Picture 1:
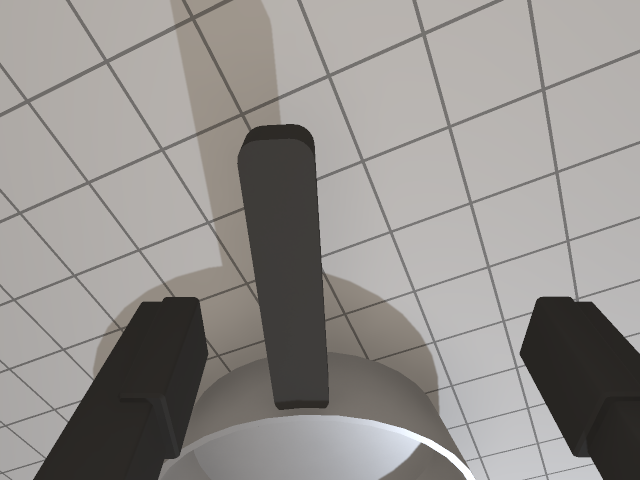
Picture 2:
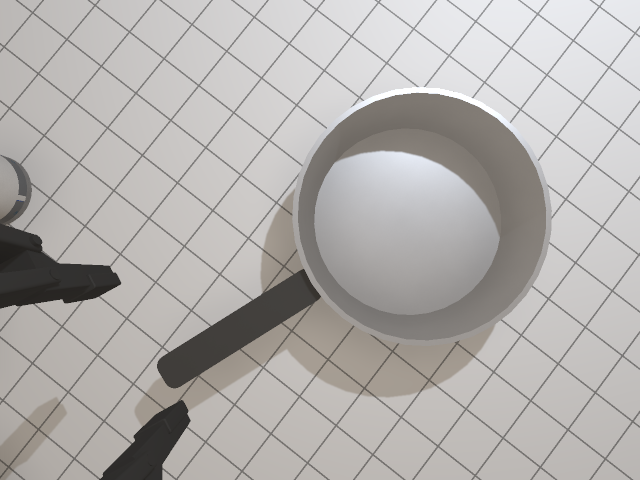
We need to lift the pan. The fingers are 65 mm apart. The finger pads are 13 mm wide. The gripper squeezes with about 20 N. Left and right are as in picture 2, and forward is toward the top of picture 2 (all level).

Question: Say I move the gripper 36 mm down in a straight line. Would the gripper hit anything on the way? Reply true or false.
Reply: false
